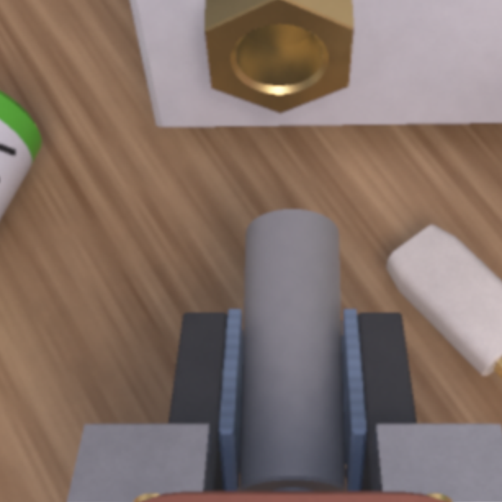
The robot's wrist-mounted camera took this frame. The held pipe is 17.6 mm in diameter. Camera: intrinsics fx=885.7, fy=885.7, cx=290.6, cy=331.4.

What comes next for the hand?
Shift the held pipe 2 mm left and 1 mm to the near side. Then push it straight in.

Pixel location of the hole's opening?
(279, 60)

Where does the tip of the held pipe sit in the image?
(292, 235)

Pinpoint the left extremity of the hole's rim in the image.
(236, 61)

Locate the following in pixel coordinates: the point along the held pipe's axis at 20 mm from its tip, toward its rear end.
(292, 330)

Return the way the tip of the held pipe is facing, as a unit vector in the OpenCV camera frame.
[0.00, -0.90, 0.43]

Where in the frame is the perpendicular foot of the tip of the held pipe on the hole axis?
(282, 232)

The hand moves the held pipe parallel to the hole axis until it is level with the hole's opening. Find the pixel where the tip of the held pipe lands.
(288, 63)
